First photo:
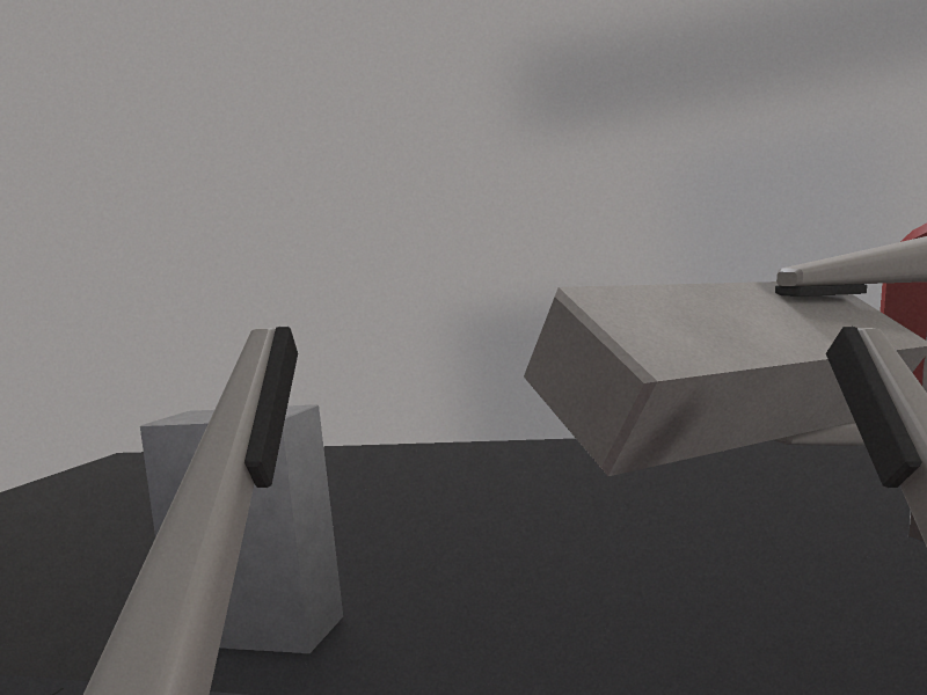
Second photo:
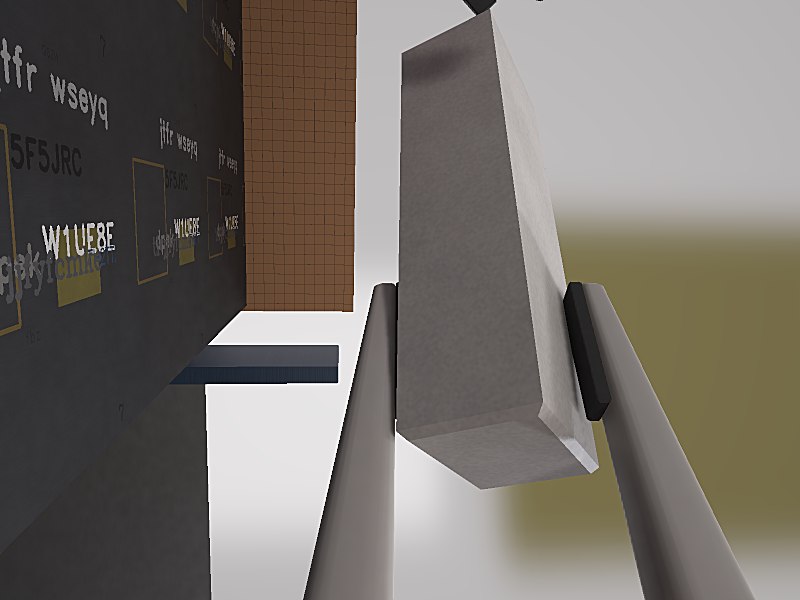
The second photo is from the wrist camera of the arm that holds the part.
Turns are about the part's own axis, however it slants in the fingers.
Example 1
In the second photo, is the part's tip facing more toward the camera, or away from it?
away

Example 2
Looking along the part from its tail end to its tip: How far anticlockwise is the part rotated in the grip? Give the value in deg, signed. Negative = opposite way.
29

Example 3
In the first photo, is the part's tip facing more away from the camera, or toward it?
toward
